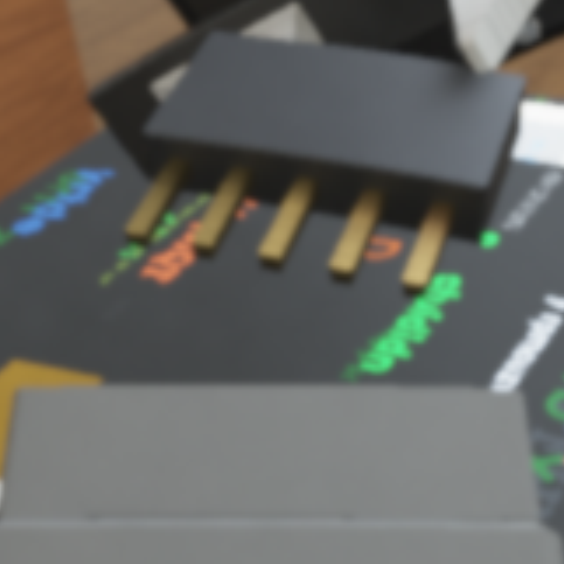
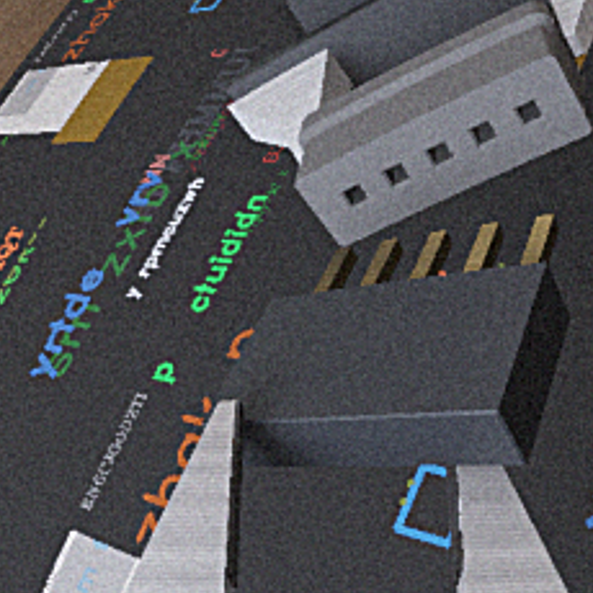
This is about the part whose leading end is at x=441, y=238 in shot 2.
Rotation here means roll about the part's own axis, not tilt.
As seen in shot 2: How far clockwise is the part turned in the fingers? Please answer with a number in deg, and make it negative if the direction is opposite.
-30

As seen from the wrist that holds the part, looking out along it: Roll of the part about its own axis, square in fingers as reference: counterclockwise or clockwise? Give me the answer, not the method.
counterclockwise
